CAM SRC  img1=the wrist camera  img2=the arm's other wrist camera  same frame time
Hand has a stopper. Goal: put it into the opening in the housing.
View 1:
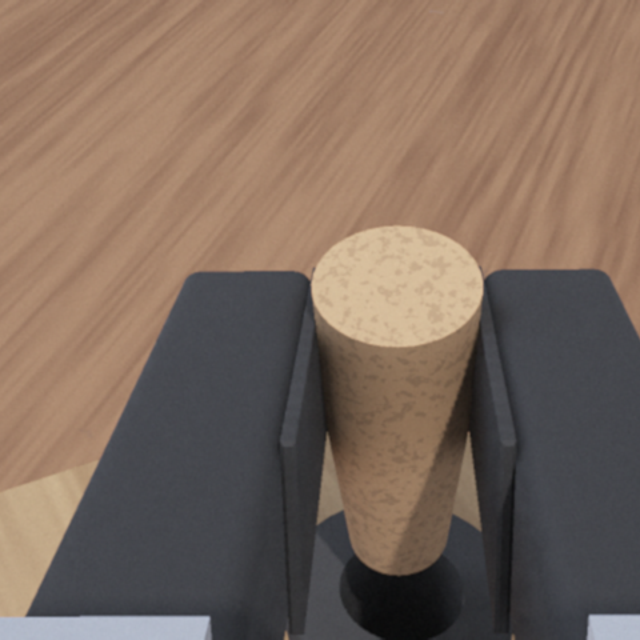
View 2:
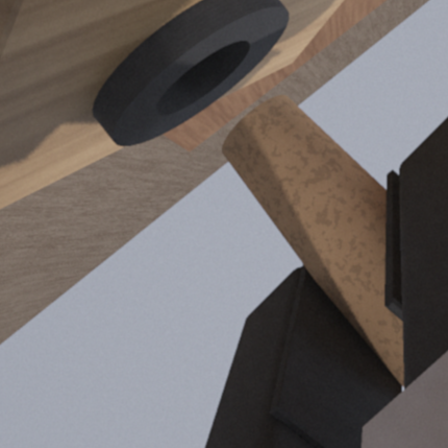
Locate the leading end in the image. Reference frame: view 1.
(398, 532)
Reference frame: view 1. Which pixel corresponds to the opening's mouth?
(402, 589)
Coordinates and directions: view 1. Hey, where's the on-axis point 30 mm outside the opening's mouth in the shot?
(433, 394)
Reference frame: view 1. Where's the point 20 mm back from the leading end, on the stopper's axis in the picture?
(397, 416)
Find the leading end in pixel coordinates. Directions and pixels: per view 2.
(256, 125)
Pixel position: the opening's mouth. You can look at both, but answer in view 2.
(203, 78)
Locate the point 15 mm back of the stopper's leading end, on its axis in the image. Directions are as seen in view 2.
(335, 216)
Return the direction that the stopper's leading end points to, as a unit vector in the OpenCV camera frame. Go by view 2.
[-0.66, -0.74, 0.14]
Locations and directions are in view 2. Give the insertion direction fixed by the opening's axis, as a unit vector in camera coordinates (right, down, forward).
[-0.62, -0.79, 0.00]
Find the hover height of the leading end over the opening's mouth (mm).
8.3
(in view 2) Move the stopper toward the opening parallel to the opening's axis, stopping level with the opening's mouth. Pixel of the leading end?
(214, 72)
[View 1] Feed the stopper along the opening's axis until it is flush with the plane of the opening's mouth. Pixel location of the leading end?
(391, 580)
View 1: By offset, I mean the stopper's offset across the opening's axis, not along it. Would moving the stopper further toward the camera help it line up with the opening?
Yes
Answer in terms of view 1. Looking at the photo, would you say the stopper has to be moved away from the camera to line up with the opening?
No
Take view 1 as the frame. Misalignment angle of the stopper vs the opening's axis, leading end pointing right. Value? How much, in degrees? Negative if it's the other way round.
+5
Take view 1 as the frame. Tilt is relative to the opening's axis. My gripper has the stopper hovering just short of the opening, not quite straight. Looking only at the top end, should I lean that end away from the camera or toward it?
Away from the camera.
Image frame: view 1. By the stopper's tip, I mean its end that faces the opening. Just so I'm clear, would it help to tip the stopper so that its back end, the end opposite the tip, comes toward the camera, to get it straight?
No
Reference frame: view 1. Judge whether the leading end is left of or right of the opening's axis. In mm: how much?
1.3 mm left
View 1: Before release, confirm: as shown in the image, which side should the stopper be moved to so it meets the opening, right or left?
Right
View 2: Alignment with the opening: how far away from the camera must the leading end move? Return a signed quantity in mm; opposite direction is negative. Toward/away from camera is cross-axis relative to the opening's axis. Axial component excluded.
-0.7
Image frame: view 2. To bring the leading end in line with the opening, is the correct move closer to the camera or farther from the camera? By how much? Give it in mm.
0.7 mm closer
